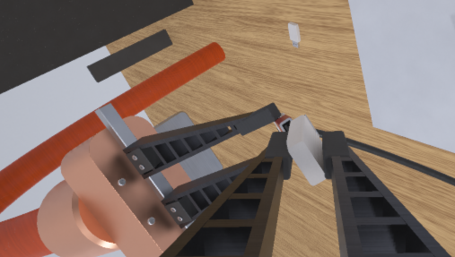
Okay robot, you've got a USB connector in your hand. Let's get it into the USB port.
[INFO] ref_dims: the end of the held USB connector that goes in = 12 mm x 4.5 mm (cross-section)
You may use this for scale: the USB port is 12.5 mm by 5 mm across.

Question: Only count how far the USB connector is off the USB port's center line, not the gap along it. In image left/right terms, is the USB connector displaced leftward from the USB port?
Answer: No

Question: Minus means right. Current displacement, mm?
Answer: -2.9 mm

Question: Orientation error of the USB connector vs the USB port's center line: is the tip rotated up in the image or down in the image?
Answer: up

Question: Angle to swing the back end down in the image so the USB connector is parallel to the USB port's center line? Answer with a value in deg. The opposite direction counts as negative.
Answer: -9

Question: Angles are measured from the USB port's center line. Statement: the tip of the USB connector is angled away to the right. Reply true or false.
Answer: true

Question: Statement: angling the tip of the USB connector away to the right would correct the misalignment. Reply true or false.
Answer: false

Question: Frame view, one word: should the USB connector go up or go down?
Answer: down

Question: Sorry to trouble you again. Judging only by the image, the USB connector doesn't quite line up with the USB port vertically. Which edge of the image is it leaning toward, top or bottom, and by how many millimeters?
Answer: Top, 5.8 mm

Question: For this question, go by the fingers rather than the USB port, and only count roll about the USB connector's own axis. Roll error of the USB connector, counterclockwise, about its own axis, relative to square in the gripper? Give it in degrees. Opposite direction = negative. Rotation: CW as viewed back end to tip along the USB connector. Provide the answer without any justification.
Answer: 31
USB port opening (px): (291, 132)
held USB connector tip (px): (308, 127)
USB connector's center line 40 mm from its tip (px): (307, 161)
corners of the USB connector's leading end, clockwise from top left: (297, 118), (305, 113), (319, 135), (311, 140)
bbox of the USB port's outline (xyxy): [281, 119, 302, 144]
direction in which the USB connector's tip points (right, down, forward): [-0.01, -0.21, 0.98]
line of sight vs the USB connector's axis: 17°
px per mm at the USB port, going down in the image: 1.9

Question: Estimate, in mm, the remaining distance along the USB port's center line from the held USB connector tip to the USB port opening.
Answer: Unclear when looking along the axis: probably 10 to 30 mm. A look from the side would settle it.
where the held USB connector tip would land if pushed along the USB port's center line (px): (297, 121)
